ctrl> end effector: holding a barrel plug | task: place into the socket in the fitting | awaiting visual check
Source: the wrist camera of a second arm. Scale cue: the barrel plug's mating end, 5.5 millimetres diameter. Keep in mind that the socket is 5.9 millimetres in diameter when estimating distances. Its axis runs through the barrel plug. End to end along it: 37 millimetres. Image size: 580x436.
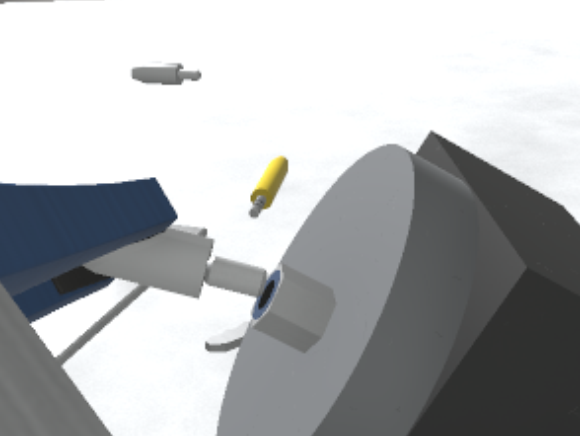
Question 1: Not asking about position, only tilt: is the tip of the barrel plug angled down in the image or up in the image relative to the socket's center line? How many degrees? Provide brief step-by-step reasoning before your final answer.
Tip at (265, 284)
20 mm back along its center line: (158, 256)
If it were straight, that would be at (167, 235)
The difference has a component of 23.8 px down in the image
At about 5.62 px/mm, that's 23.8 / 5.62 = 4.2 mm
Its rear end leans asin(4.2 / 20) = 12° that way, so its tip points up in the image
Answer: 12 degrees up
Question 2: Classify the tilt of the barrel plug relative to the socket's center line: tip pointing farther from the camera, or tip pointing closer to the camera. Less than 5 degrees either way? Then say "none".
Closer
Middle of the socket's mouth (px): (266, 294)
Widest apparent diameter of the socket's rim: 33 px
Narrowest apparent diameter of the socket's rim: 8 px
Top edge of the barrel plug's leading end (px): (267, 273)
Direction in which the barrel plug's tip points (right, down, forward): [0.97, 0.25, 0.05]
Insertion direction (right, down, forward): [0.86, 0.46, 0.24]
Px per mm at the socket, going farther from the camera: 1.4
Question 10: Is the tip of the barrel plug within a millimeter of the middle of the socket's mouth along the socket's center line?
Yes
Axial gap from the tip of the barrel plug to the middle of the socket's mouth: 0.7 mm
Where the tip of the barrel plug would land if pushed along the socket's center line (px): (268, 285)
